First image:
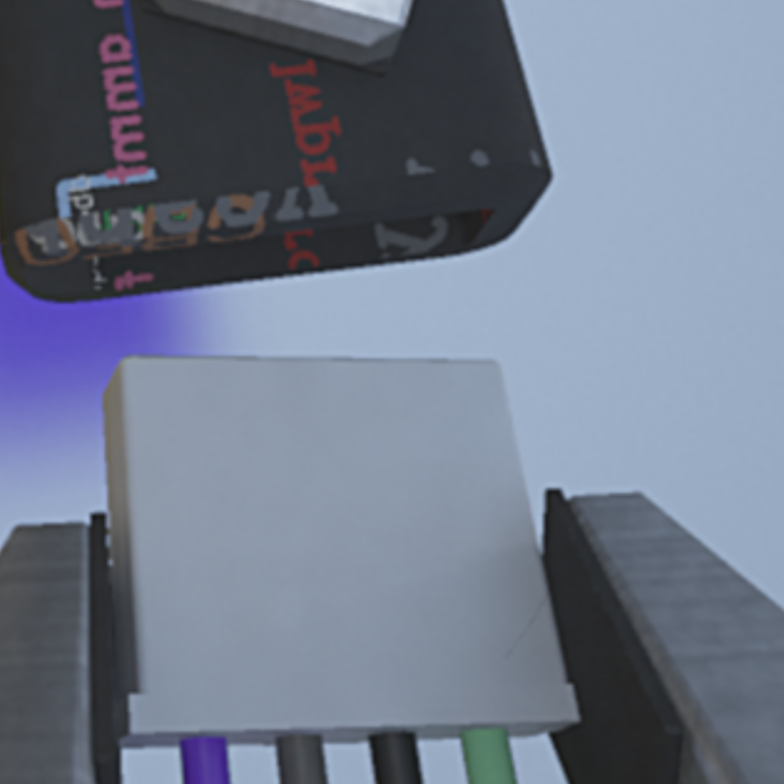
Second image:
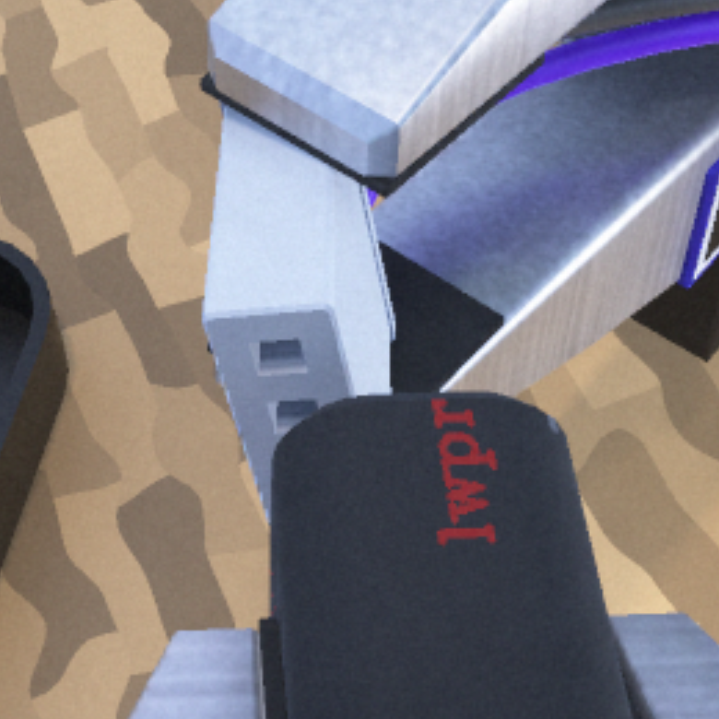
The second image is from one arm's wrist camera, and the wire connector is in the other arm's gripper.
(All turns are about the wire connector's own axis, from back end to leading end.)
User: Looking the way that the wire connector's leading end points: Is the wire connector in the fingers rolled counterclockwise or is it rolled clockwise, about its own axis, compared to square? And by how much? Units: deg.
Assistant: clockwise, 11°
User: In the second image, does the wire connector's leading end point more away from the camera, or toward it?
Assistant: toward
